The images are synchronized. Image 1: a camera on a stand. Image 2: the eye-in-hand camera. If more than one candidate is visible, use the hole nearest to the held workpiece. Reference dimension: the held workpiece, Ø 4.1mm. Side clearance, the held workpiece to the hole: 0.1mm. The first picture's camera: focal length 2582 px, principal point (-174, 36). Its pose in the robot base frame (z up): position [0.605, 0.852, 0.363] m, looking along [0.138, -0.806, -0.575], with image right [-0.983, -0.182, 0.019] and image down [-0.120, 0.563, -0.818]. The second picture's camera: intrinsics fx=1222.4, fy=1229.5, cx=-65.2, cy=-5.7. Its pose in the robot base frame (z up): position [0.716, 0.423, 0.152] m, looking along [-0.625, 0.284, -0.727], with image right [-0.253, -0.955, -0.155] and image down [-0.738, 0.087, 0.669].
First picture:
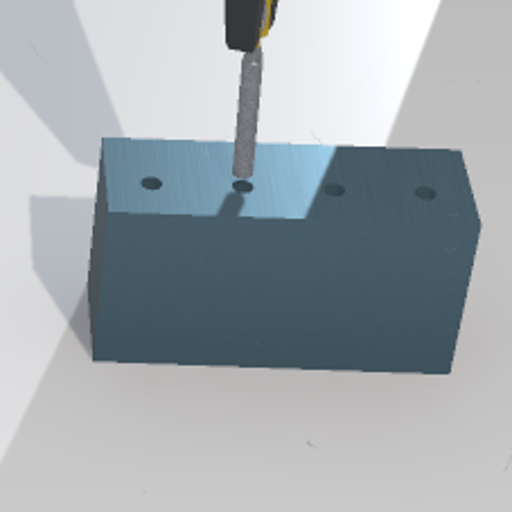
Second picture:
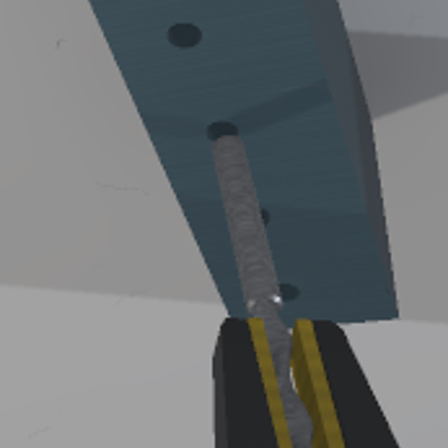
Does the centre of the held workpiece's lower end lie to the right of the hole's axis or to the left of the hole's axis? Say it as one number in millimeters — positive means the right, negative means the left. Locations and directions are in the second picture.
+0.6

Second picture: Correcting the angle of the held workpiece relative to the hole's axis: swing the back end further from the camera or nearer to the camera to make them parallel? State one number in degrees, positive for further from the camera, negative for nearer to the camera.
+3.2

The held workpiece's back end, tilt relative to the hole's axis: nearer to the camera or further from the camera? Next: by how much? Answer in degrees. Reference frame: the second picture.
3.2 degrees nearer

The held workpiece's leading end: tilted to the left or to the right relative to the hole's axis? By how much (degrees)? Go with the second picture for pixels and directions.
8.5 degrees left

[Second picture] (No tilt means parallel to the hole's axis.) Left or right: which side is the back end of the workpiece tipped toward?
Right
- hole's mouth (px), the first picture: (242, 186)
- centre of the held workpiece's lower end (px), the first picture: (242, 175)
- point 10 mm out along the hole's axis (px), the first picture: (248, 147)
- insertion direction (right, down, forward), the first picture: [-0.02, 0.82, 0.58]
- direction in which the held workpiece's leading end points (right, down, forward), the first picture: [-0.01, 0.90, 0.44]
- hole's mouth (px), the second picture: (222, 132)
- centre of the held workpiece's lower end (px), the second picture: (226, 144)
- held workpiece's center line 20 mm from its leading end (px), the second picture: (255, 265)
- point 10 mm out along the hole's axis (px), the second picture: (223, 191)
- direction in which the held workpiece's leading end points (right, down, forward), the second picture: [0.02, -0.62, 0.79]
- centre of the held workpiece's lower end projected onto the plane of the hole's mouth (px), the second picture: (226, 130)
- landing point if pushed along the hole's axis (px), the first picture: (241, 184)
